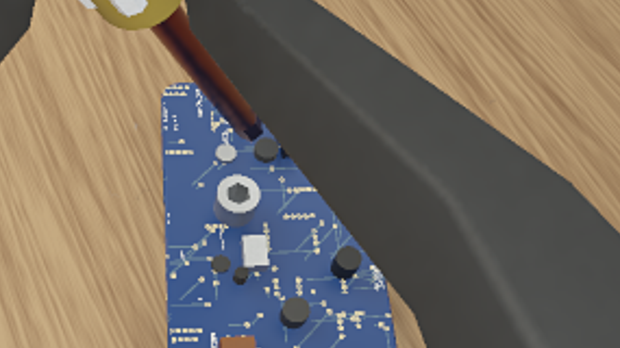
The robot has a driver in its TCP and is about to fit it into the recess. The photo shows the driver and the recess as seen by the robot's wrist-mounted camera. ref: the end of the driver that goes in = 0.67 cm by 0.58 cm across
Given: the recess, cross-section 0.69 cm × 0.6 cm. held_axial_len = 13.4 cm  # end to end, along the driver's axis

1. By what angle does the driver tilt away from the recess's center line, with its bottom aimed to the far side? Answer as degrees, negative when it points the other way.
21
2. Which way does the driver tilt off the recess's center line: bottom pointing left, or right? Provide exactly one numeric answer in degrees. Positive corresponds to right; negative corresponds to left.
16
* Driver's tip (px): (251,129)
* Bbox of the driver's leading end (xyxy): [239, 117, 263, 141]
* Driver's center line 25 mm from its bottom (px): (226,97)
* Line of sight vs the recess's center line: 30°
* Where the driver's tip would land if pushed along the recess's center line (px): (234,193)
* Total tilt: 26°
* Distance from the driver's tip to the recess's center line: 1.0 mm
